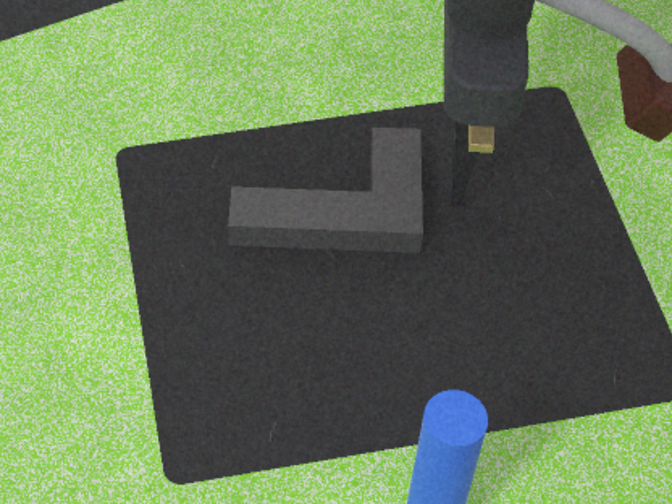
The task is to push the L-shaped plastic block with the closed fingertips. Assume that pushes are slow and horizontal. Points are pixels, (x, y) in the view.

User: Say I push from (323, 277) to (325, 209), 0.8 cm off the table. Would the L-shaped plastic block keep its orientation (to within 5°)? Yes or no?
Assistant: No
